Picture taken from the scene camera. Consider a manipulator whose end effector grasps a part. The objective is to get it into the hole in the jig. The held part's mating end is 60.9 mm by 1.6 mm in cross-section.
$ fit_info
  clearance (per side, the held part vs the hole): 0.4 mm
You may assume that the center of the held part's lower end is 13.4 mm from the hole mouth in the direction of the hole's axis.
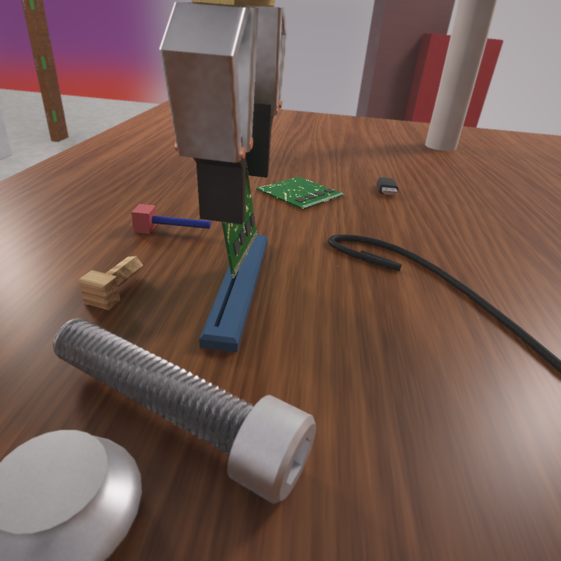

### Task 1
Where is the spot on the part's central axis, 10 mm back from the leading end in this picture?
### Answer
[243, 239]
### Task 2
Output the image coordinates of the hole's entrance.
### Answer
[228, 293]
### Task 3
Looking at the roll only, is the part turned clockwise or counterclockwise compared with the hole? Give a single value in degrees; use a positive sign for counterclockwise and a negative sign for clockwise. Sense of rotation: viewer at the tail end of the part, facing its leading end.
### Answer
-3
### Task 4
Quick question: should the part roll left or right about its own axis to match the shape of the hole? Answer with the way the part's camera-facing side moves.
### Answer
Right
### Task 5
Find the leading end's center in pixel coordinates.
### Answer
[245, 254]
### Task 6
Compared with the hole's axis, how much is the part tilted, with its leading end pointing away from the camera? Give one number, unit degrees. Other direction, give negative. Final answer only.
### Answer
-6
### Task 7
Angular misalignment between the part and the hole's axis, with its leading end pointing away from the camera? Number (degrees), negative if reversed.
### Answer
-6
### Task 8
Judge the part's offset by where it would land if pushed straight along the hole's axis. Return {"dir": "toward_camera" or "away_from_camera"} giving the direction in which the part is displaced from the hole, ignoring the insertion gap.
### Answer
{"dir": "away_from_camera"}
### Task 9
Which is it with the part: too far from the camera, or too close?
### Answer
Too far from the camera, 22.3 mm.
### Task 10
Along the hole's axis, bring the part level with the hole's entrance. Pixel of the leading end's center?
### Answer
[245, 273]
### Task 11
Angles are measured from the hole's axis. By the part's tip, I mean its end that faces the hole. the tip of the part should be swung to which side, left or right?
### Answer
left
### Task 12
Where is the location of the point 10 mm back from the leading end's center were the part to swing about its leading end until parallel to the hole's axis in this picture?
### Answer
[246, 239]
